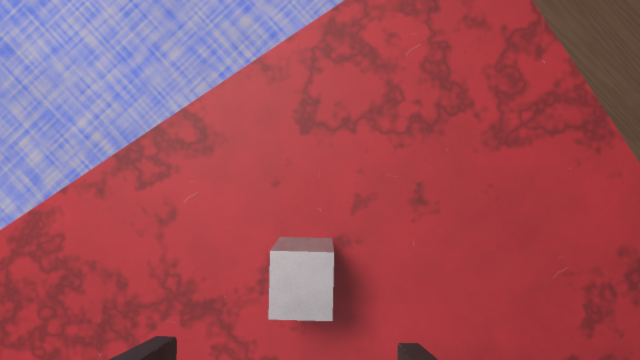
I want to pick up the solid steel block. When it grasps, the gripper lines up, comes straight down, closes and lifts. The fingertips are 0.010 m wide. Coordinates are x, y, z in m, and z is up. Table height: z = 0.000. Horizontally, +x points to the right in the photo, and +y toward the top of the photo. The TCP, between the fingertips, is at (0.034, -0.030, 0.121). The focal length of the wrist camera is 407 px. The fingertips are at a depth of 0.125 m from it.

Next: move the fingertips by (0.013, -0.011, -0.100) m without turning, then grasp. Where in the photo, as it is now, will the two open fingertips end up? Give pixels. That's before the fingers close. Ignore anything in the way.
(264, 293) and (387, 296)

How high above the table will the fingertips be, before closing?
0.021 m

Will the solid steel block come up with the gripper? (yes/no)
yes
